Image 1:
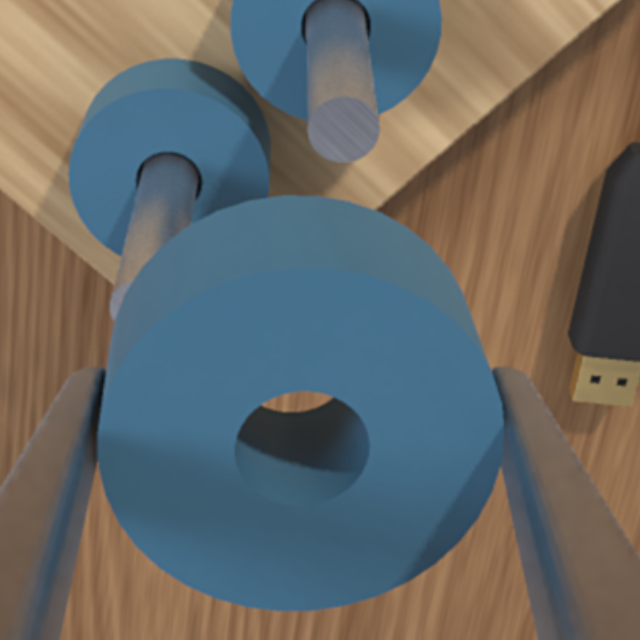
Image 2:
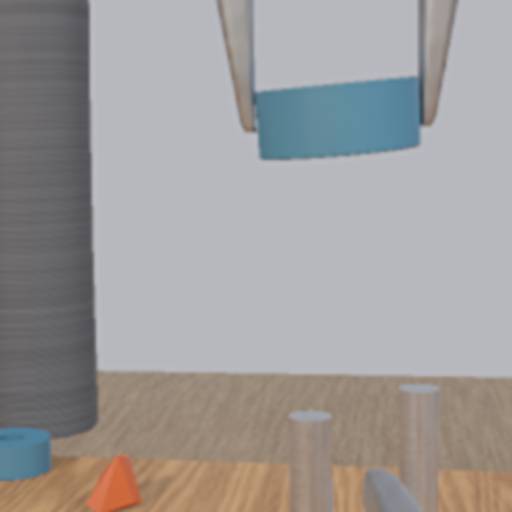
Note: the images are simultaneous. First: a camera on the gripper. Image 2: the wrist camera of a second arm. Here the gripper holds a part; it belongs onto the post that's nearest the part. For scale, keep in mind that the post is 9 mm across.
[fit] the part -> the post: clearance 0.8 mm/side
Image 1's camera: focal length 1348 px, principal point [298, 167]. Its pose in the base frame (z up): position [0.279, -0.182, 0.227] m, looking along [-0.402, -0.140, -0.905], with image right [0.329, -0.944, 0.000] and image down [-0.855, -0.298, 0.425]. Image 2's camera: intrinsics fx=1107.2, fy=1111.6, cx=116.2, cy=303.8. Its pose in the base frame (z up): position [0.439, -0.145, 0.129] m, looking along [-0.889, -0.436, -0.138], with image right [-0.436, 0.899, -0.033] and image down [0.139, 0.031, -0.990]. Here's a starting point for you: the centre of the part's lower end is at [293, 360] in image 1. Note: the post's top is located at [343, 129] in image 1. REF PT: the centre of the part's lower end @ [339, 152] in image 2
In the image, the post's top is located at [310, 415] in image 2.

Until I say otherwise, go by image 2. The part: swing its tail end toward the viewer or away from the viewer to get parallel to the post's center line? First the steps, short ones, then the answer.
If it were straight, the part would be seen about 89° from end-on
It's seen about 87° from end-on
Its tail end leans 89 - 87 = 2° toward the viewer, so its leading end points away from the viewer
Final answer: Away
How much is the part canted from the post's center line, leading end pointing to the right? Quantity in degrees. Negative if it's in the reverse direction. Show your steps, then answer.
Leading end at [339, 152]
10 mm back along its center line: [336, 101]
If it were straight, that would be at [338, 101]
The difference has a component of 2.8 px to the left
At about 5.08 px/mm, that's 2.8 / 5.08 = 0.6 mm
Its tail end leans asin(0.6 / 10) = 3° that way, so its leading end points to the right
Final answer: +3
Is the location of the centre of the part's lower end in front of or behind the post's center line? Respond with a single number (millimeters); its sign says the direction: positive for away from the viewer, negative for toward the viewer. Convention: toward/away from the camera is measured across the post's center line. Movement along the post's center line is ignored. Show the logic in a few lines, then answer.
Image 2: leading end at [339, 152], post at [310, 415]
Image 1: leading end at [293, 360], post at [343, 129]
Let g be the gap along the axis, d the offset away from image 2's camera, and s the offset to the right in image 2
s ≈ 6.2 mm
In image 2 it looks 52.9 mm out along the axis: 0.97 g + 0.24 d = 52.9
In image 1 it looks 19.9 mm out along the axis: 0.4 g + 0.91 d - 0.14 s = 19.9
Solving: g = 54.9 mm, d = -1.3 mm
Final answer: -1.3
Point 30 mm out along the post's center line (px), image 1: [352, 244]
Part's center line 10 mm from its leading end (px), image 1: [299, 424]
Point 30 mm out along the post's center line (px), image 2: [308, 274]
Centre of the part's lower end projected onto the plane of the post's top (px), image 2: [340, 417]
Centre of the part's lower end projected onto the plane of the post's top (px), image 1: [294, 116]
